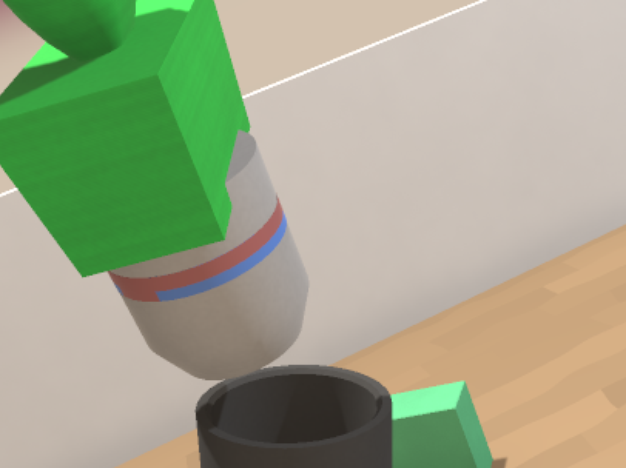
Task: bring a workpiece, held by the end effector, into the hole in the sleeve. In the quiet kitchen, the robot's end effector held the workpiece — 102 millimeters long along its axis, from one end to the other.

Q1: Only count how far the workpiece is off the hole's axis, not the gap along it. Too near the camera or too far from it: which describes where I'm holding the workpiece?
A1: Too far from it.

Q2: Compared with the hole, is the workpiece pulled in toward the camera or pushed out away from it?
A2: Pushed out

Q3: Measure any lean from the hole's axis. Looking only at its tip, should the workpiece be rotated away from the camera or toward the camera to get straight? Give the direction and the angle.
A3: Toward the camera, 12°

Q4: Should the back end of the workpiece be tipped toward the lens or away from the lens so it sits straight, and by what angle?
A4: Away from the lens, 12°

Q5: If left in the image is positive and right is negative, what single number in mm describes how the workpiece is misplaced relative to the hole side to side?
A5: +7 mm

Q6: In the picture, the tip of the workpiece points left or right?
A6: right

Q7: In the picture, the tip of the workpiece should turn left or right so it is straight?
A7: left

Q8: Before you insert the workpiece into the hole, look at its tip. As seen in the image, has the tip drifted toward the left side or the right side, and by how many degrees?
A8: The right side, 17 degrees
